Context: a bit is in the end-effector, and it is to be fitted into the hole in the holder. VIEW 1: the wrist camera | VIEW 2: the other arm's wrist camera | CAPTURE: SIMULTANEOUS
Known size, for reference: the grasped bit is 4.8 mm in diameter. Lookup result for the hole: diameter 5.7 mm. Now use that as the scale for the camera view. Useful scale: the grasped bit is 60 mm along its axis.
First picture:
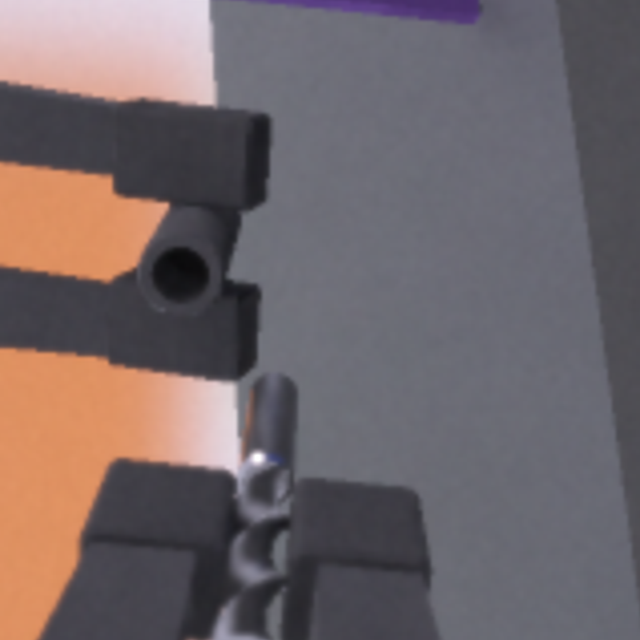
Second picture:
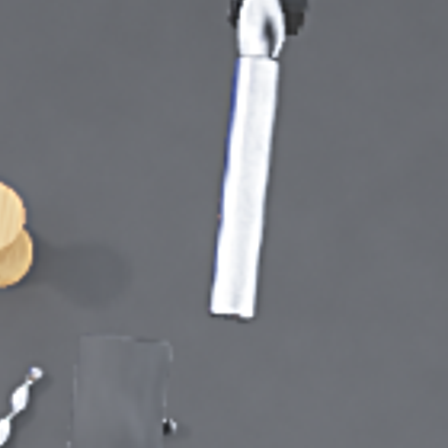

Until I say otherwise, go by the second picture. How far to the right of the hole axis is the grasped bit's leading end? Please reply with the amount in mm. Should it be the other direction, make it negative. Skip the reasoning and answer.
10.1
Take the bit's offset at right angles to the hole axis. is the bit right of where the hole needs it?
yes
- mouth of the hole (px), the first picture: [180, 275]
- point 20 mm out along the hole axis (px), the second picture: [147, 125]
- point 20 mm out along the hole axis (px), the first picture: [161, 321]
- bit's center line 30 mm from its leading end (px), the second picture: [261, 29]
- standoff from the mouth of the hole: 3.3 mm
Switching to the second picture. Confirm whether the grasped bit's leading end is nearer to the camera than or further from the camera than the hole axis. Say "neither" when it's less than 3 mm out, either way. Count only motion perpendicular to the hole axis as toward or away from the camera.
further
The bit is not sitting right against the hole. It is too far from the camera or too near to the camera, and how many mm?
Too far from the camera, by 10.5 mm.
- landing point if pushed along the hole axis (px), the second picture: [227, 351]
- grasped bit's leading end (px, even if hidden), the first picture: [274, 394]
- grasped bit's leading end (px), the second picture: [230, 319]
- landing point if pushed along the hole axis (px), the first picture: [275, 385]
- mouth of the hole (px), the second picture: [125, 337]
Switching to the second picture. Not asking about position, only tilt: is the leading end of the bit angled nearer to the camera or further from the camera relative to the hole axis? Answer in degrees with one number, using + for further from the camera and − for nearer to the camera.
0.0
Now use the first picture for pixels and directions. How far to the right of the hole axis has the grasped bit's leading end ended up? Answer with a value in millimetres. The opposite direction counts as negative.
9.0
